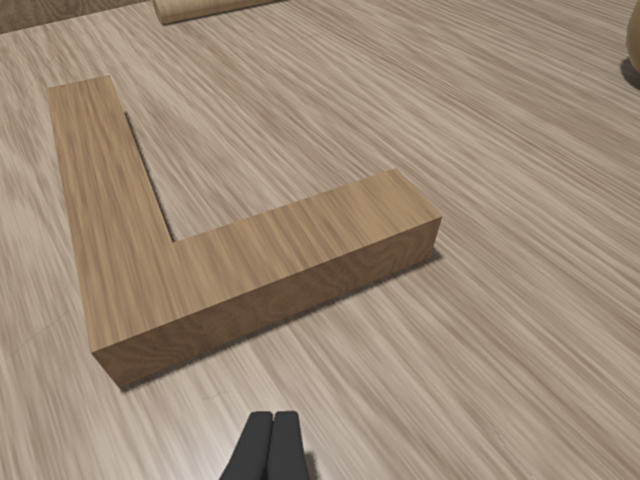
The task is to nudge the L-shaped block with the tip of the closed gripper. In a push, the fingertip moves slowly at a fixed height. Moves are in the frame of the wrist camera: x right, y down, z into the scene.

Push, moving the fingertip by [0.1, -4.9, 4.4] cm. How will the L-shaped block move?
It slides, and turns counterclockwise by about 10° (seen from above).

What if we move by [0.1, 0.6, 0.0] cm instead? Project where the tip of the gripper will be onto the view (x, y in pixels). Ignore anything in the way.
[281, 473]

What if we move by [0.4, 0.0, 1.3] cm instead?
[295, 428]
